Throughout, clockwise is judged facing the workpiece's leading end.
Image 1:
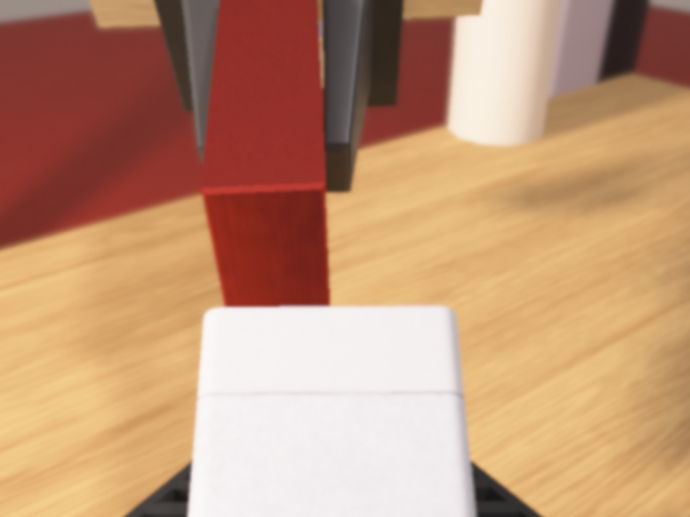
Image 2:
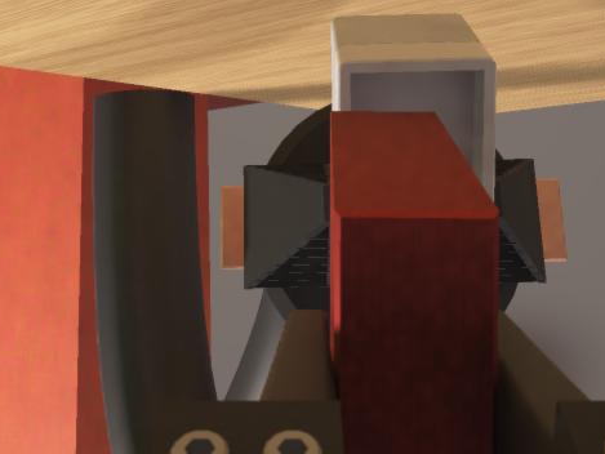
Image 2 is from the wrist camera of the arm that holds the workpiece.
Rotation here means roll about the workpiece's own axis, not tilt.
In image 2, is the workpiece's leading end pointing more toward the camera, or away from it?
Away
